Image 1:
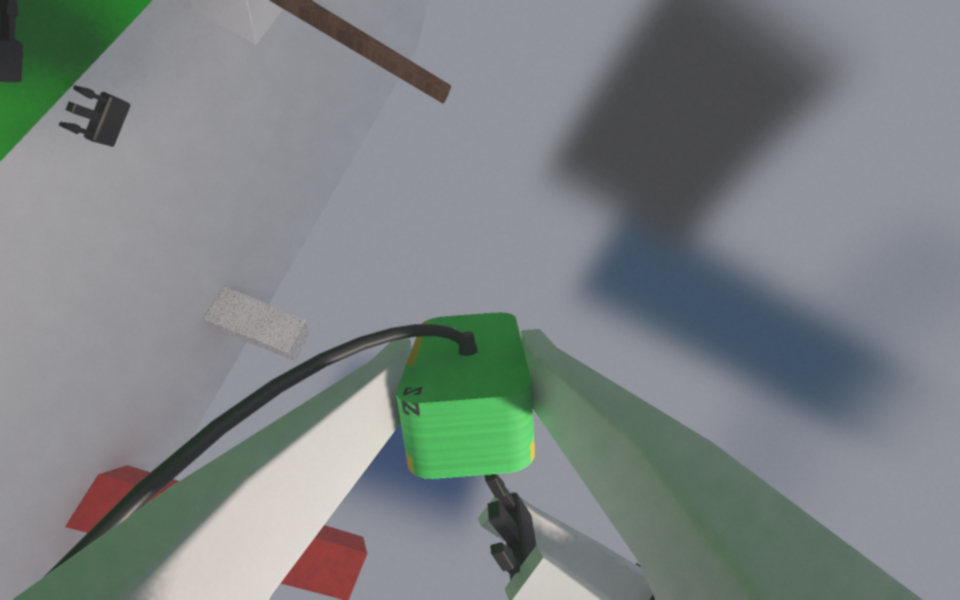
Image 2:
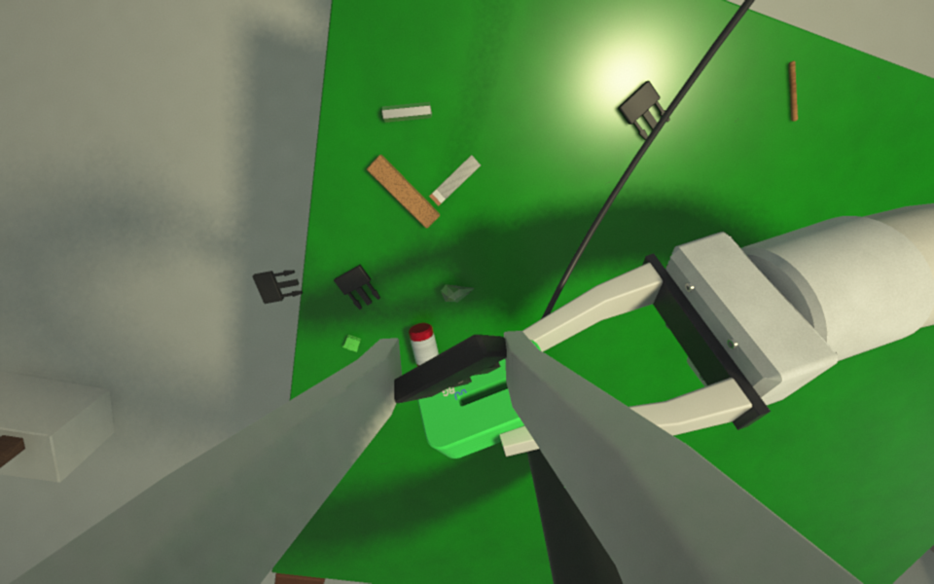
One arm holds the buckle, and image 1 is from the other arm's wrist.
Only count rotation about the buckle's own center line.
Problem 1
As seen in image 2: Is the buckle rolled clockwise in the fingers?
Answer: No
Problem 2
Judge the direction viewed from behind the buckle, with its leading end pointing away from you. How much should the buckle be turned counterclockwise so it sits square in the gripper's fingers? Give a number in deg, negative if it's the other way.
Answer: -22
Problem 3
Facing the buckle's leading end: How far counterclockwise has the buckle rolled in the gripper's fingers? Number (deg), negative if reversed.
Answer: -22
